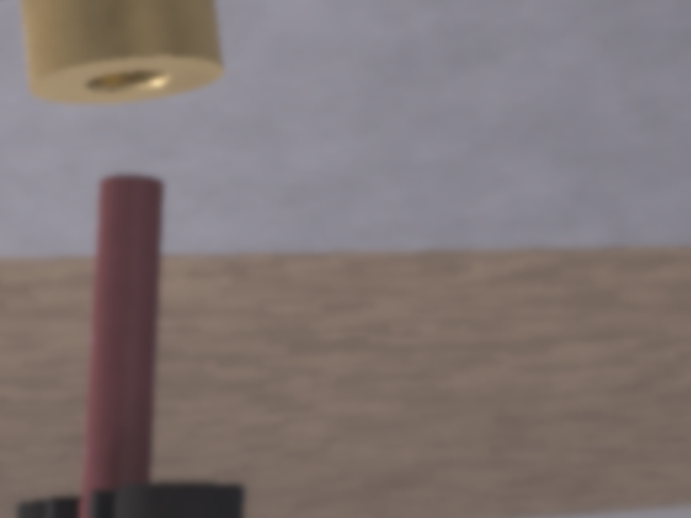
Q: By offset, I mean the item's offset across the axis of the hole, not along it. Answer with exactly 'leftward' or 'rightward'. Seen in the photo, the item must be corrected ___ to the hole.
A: rightward
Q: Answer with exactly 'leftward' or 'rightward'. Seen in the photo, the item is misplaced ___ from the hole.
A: leftward
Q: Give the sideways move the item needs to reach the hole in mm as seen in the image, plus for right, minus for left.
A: +0.6 mm
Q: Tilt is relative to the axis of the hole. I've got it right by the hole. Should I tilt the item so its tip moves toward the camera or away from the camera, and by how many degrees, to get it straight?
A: Tip toward the camera, 6°
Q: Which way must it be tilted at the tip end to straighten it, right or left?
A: left
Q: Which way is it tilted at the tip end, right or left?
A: right
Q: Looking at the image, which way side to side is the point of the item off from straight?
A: Right
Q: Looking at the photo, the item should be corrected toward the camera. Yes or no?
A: No
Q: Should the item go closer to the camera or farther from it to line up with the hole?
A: Farther
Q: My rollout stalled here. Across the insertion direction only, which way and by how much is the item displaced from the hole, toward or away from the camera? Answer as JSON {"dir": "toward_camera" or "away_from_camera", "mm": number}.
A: {"dir": "toward_camera", "mm": 4.5}
